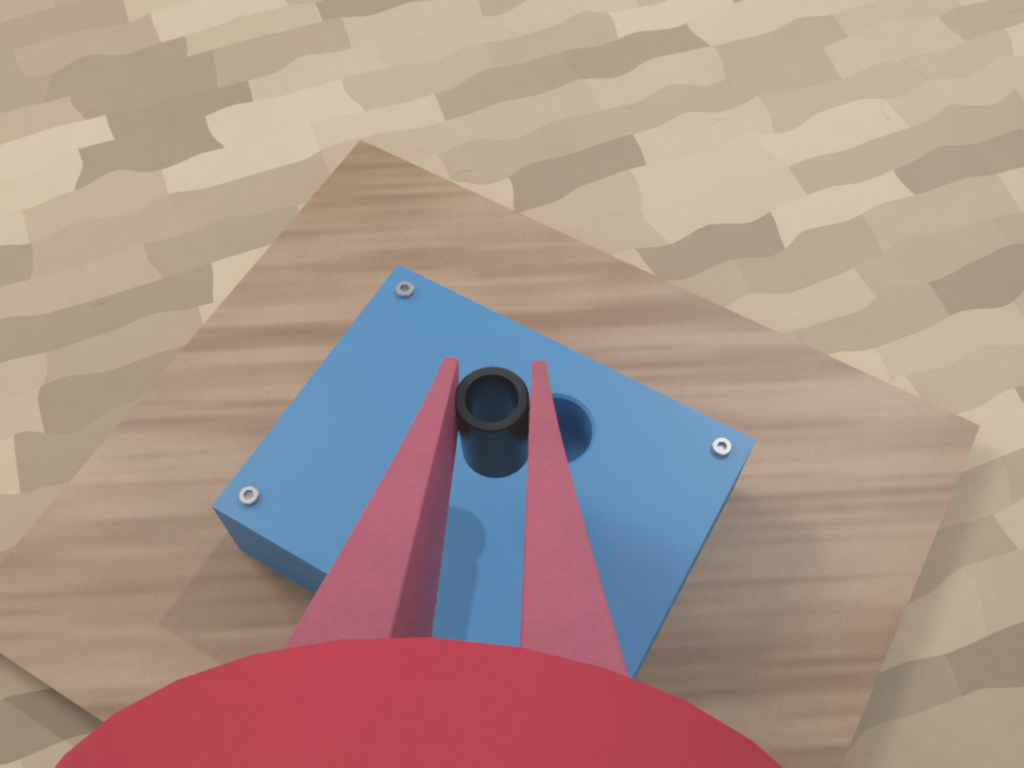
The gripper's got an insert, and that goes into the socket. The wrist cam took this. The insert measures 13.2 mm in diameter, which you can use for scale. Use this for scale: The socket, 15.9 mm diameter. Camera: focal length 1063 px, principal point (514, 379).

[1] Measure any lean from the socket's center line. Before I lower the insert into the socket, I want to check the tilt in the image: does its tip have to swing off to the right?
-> No
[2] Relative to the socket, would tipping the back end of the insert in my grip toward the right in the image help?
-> Yes
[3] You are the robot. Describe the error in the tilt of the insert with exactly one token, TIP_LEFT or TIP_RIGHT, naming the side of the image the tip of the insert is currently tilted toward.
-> TIP_RIGHT
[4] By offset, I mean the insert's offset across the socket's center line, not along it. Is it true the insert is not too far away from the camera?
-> Yes
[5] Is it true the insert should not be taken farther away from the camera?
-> No
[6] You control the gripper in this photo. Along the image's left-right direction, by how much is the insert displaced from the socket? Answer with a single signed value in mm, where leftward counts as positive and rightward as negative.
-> +12 mm
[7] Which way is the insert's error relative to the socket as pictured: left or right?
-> Left
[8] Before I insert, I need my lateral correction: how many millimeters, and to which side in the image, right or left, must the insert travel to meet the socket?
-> 12 mm, right
